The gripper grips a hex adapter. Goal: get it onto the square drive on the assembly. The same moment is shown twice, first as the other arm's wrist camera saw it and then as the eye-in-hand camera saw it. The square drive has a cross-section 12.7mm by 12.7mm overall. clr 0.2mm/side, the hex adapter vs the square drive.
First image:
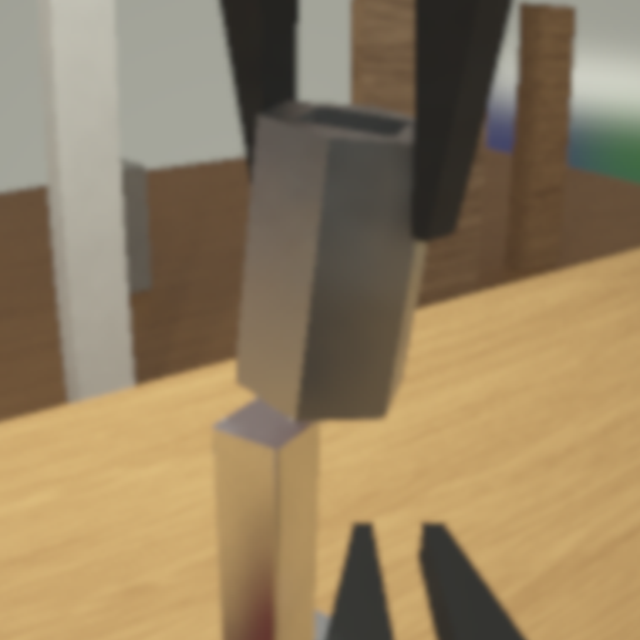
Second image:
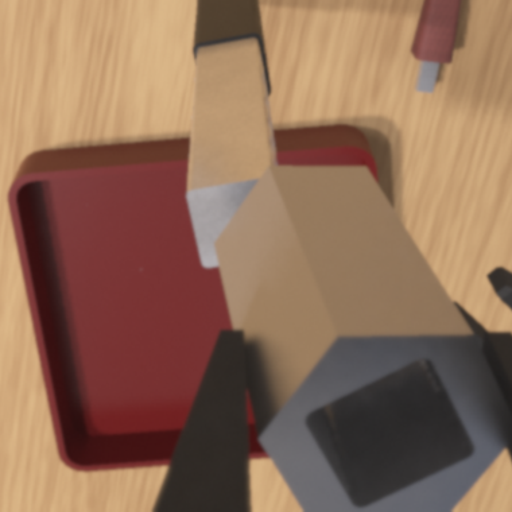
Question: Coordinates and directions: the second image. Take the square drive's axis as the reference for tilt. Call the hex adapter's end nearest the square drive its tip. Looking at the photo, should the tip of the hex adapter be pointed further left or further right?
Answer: It should be pointed further right.

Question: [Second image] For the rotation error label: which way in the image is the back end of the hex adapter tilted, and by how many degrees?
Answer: Right, 6.6°

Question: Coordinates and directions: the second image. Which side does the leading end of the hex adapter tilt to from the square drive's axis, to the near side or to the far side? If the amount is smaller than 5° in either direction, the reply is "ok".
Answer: ok

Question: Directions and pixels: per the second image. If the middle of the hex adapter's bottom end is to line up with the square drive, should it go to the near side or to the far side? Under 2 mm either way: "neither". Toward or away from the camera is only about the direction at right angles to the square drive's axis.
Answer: neither

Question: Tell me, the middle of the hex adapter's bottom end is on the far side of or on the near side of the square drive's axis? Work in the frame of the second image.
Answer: Near side

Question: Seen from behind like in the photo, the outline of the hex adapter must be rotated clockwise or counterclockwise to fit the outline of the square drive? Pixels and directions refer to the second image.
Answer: clockwise

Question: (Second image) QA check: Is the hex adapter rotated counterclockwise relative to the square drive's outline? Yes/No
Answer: Yes
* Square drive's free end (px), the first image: (266, 422)
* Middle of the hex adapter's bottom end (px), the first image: (321, 382)
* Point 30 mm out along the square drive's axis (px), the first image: (265, 234)
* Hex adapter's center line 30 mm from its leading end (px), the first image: (347, 183)
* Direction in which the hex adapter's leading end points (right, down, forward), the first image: [-0.09, 0.89, 0.44]
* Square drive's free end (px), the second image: (238, 223)
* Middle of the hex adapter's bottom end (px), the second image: (309, 242)
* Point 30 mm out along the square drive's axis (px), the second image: (243, 350)
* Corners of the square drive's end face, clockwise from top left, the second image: (185, 191), (275, 175), (289, 254), (203, 268)
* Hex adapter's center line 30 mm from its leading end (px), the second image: (368, 380)
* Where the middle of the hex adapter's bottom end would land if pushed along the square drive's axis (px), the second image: (303, 209)
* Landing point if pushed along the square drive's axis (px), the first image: (319, 437)

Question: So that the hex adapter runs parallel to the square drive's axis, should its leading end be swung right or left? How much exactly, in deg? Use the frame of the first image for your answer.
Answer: Right, 5.6°
